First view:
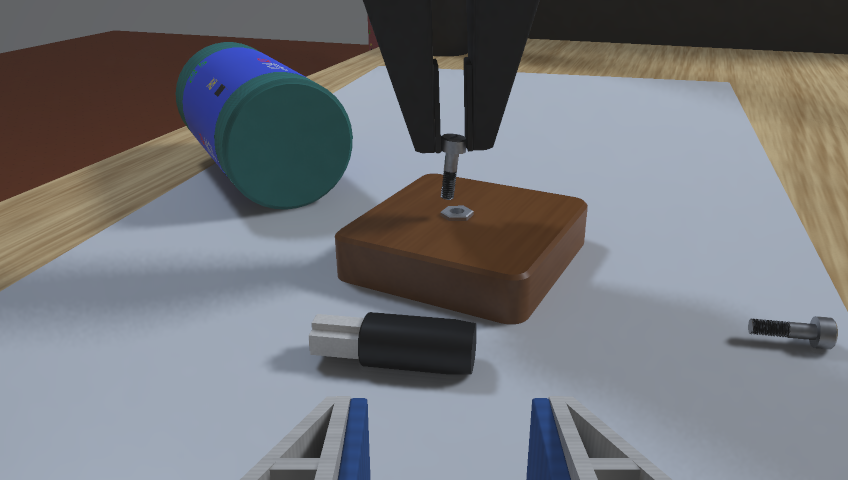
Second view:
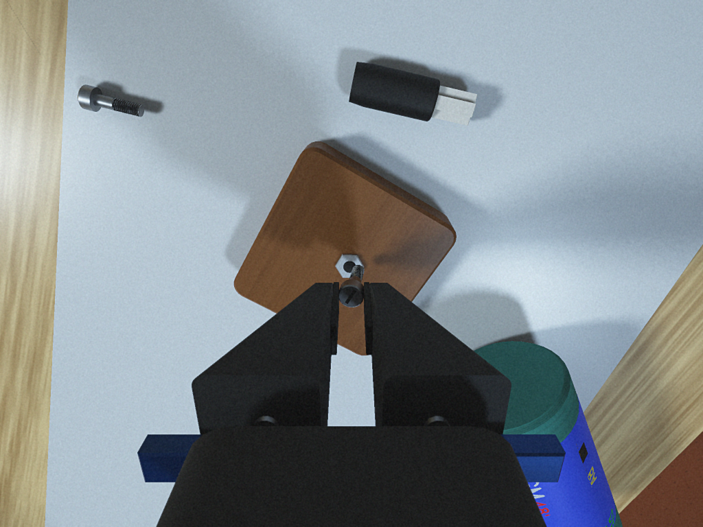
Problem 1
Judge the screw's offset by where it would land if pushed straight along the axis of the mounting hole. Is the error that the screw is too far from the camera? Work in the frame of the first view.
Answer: No
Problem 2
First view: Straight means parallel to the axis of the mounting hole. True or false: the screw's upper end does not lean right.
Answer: false
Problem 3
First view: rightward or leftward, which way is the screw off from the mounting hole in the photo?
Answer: leftward
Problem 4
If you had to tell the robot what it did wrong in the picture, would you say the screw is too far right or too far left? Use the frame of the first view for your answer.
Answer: I'd say it's too far left.
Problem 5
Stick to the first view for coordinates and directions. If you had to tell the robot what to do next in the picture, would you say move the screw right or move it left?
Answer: I'd say move it right.
